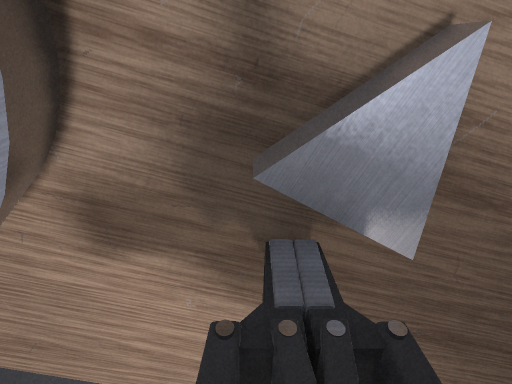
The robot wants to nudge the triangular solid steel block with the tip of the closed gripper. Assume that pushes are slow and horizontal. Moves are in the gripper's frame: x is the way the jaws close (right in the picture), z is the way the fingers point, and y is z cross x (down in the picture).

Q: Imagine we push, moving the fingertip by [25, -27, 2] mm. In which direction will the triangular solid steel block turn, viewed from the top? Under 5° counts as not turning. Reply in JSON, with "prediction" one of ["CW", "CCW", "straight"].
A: {"prediction": "CCW"}
